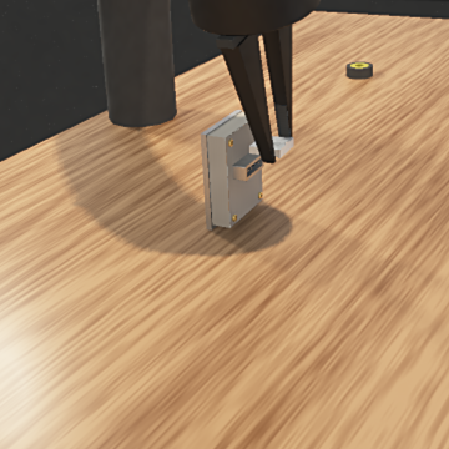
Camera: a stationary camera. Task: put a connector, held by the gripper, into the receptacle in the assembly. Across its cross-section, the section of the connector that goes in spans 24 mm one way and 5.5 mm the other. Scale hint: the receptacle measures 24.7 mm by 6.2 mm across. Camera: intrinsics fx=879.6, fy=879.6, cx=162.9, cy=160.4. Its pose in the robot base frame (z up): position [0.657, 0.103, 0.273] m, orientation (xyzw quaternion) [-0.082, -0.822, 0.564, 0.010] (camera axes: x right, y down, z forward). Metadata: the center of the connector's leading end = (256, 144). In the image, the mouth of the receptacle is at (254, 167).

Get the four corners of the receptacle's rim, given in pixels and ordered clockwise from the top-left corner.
(246, 169), (262, 156), (262, 164), (247, 177)
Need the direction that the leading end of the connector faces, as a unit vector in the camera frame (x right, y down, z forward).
[-0.88, -0.12, 0.47]
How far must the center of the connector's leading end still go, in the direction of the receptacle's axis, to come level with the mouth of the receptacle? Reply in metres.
0.002 m
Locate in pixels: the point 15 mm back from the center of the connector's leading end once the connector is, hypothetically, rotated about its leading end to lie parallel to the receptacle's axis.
(276, 146)
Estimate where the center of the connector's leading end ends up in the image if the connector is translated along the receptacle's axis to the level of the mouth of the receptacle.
(253, 143)
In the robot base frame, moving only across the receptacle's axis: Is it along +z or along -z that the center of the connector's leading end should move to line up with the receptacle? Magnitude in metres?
0.017 m -z
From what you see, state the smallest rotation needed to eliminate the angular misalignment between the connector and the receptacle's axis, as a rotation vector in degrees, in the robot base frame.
[0, 0, -3]
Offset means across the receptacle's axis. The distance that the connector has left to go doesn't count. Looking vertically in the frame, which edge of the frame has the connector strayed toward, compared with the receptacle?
The top edge
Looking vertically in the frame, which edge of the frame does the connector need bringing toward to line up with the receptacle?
The bottom edge
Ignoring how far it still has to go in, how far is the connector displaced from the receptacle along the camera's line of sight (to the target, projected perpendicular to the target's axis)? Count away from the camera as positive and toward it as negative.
-8 mm
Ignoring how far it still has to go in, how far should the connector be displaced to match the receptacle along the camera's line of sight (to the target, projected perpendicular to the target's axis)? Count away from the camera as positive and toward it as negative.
+8 mm
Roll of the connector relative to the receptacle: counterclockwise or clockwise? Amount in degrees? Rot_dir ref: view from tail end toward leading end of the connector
1 degree clockwise
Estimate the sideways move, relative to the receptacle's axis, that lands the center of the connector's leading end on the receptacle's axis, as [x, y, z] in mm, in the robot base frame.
[-0.4, -0.5, -17.4]
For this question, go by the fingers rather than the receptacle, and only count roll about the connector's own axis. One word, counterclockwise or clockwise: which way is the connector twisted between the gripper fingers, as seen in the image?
clockwise
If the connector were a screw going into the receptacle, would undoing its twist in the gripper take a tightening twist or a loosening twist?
It would take a loosening twist of 14 degrees.
